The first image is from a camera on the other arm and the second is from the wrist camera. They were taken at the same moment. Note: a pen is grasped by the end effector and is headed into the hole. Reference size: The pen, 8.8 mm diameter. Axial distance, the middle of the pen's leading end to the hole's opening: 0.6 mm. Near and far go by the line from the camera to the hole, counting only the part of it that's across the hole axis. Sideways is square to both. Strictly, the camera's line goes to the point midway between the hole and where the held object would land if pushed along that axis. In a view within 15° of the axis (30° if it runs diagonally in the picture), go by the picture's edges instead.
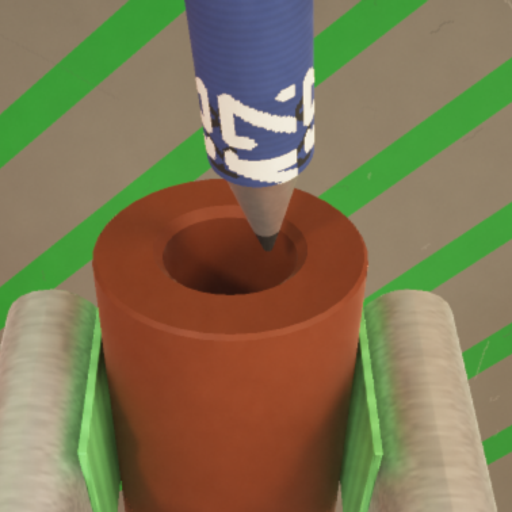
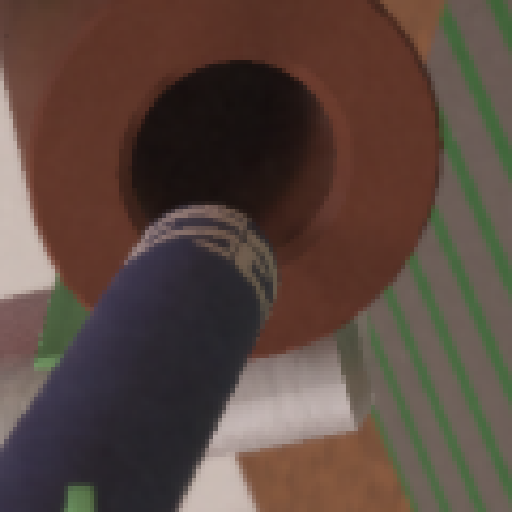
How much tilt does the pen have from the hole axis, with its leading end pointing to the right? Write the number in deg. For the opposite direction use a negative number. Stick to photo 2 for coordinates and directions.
13
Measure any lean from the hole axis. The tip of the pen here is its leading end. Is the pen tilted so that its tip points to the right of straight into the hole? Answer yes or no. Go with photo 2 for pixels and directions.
yes
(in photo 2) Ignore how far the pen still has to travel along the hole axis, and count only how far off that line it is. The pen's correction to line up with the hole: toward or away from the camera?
Toward
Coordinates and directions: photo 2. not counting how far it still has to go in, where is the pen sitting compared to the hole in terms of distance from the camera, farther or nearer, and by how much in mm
farther, 3.3 mm
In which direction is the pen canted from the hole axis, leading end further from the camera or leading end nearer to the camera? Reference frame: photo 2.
Further
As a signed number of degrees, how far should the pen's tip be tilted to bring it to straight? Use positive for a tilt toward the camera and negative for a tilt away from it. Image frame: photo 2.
+8°
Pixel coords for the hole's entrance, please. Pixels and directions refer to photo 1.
(230, 247)
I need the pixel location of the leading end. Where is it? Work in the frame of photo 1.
(268, 247)
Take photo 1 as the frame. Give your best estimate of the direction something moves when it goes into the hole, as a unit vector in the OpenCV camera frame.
[0.00, 0.75, 0.66]
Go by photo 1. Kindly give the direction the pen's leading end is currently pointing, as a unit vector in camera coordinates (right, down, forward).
[0.09, 0.56, 0.82]
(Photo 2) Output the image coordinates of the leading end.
(233, 225)
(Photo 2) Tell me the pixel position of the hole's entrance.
(235, 166)
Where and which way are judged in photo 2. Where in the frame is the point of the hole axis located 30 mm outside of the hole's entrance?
(307, 309)
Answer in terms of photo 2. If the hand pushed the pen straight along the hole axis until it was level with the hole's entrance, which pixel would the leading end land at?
(231, 223)
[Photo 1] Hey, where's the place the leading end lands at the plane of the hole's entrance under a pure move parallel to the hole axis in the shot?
(267, 253)
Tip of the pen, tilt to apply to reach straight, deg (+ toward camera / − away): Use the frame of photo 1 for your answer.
14°
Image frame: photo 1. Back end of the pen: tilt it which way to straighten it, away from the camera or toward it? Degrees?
Away from the camera, 14°
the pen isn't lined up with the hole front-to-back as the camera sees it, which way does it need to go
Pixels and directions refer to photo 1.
back, away from the camera
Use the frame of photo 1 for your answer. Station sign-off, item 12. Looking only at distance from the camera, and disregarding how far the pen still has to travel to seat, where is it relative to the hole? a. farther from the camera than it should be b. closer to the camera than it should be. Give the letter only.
b
